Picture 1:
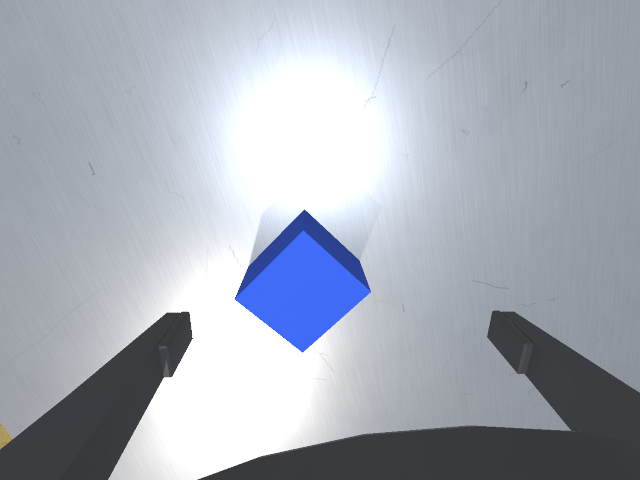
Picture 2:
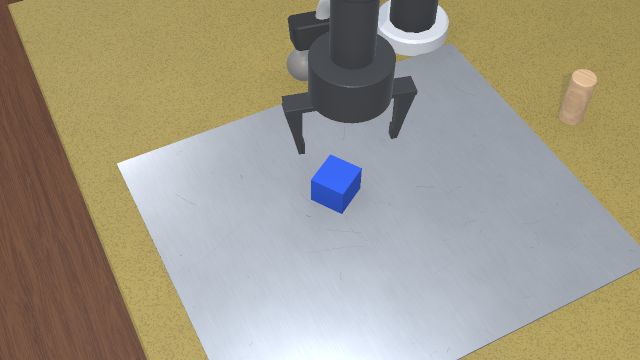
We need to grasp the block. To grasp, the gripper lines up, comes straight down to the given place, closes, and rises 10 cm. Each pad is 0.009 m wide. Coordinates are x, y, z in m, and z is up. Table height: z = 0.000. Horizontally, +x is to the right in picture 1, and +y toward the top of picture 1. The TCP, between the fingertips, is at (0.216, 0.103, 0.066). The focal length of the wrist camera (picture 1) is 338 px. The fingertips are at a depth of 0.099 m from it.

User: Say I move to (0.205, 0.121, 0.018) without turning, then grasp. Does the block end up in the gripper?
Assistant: No.
